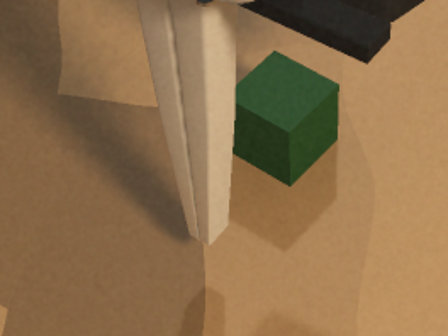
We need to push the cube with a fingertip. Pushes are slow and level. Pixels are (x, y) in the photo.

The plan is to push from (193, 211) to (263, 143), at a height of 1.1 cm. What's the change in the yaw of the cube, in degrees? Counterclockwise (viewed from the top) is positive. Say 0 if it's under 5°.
0
